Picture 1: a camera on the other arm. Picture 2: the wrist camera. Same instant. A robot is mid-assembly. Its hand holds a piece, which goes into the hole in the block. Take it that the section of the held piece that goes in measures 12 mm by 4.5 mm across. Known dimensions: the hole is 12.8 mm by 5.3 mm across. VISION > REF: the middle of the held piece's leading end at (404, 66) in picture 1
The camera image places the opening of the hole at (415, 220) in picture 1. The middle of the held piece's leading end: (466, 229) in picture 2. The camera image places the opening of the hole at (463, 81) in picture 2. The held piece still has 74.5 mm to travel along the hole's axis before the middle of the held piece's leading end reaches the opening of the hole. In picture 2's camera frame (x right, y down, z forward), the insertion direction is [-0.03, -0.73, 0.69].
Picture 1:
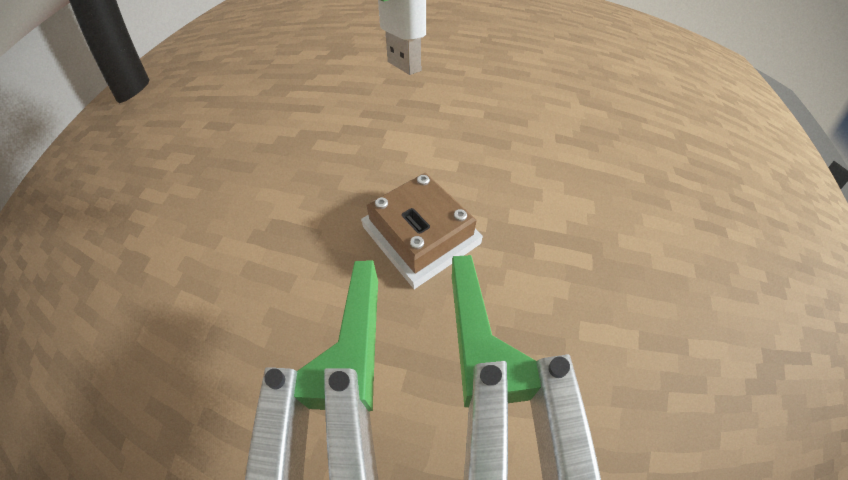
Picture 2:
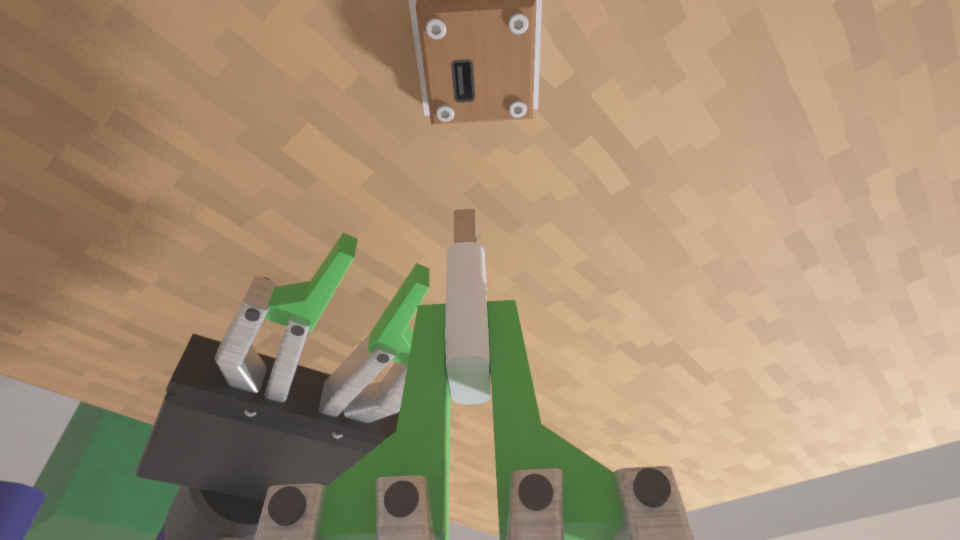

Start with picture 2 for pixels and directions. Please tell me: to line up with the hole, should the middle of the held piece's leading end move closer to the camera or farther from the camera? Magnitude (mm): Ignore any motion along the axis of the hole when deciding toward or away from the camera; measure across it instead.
farther, 3 mm
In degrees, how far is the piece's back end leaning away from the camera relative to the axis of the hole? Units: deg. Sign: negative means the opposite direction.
0
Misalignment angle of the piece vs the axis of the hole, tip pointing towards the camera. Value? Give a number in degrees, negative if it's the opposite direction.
0
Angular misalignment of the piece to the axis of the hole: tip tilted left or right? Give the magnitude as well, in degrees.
0 degrees
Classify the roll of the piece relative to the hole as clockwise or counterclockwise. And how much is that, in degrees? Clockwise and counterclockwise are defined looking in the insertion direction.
0 degrees
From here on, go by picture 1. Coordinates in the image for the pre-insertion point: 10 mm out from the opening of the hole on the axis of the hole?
(414, 206)
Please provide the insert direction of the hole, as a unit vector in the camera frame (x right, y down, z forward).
[0.01, 0.57, 0.82]
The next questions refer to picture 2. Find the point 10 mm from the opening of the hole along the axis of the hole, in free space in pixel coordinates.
(463, 96)
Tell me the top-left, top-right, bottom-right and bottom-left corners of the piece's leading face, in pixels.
(453, 209), (475, 207), (477, 248), (458, 249)
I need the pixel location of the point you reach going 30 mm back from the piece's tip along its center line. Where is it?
(468, 342)
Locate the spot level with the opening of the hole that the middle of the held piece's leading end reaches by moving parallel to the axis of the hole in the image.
(463, 72)
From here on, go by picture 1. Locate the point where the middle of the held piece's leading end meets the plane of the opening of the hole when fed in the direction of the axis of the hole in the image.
(411, 216)
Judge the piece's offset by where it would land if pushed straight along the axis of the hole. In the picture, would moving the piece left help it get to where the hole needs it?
No
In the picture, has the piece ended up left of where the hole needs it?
Yes
